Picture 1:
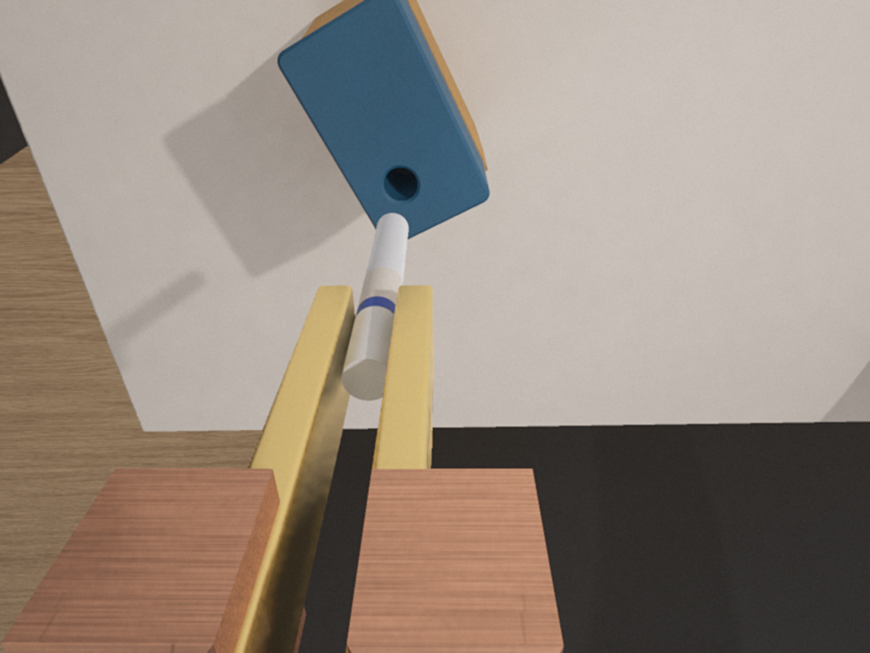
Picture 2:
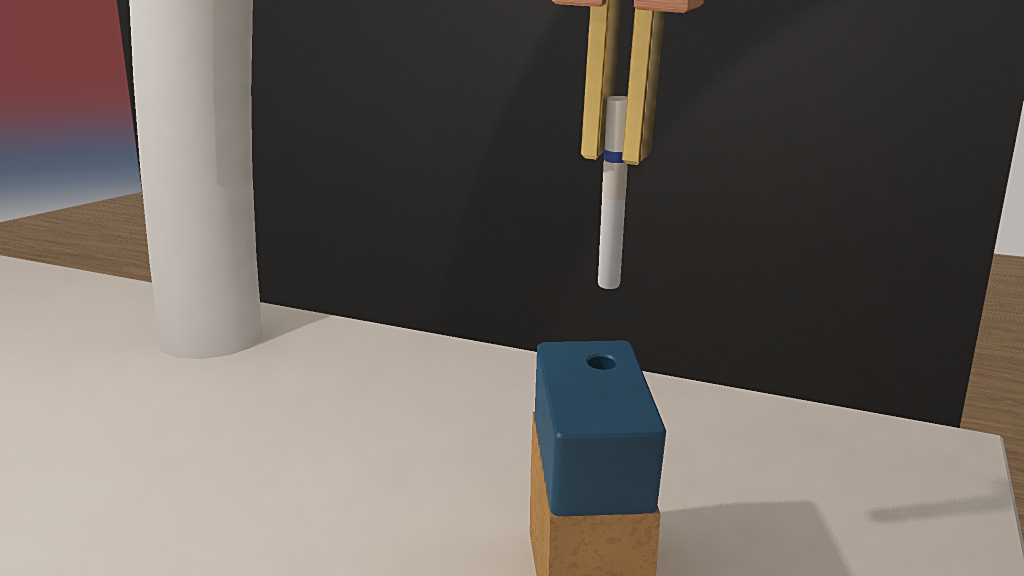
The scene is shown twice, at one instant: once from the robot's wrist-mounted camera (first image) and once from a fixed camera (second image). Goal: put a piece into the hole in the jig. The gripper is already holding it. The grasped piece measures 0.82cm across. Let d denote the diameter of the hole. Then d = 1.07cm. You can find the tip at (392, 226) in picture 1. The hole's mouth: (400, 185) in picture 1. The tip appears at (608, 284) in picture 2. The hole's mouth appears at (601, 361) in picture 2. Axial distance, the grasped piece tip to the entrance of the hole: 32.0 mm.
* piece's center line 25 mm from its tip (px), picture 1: (386, 266)
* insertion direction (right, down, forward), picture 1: [0.01, -0.51, 0.86]
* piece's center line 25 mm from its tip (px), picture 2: (612, 221)
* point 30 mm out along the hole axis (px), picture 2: (607, 291)
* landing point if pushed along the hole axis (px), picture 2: (603, 359)
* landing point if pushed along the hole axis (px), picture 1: (400, 190)
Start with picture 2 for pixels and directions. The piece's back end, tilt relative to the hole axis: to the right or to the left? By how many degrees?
1° left
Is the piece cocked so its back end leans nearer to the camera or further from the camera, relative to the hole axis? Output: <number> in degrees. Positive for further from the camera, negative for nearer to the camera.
0
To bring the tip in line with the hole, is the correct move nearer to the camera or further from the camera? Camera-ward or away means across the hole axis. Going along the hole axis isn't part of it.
nearer
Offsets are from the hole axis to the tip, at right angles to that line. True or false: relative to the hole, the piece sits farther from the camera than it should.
True
